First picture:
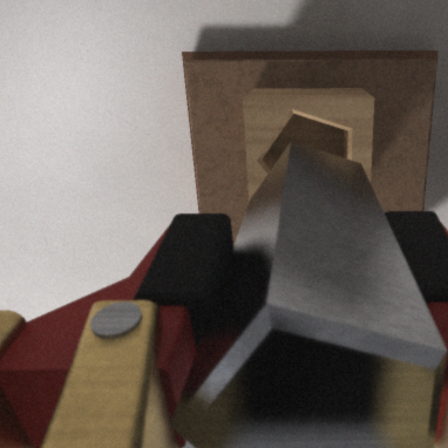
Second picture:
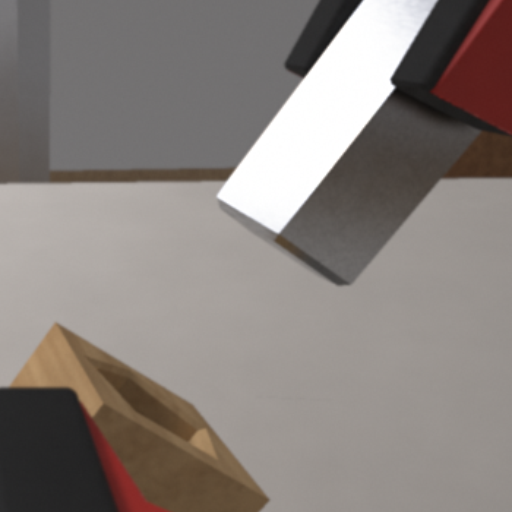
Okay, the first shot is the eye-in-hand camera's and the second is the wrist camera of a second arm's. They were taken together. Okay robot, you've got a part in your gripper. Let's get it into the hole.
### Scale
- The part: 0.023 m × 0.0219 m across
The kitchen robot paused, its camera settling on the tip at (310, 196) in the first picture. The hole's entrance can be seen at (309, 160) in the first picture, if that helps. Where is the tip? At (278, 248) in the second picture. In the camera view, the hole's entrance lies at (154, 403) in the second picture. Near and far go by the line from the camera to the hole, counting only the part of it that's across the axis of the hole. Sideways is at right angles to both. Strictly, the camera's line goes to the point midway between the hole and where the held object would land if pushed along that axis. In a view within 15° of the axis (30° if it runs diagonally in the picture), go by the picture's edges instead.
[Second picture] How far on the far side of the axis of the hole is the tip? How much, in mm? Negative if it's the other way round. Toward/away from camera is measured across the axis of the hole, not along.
0
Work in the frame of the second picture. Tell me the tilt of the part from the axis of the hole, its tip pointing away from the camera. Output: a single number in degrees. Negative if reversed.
0
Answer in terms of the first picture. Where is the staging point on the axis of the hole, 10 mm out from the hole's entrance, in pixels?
(309, 170)
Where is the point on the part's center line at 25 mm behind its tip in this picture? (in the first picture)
(312, 250)
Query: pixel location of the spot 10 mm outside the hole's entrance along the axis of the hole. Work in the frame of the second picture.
(193, 354)
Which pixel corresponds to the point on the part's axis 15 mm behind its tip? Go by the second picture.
(348, 160)
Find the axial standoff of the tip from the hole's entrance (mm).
30
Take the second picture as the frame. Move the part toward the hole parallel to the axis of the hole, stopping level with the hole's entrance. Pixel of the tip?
(154, 403)
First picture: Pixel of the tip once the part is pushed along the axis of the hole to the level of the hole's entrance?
(309, 160)
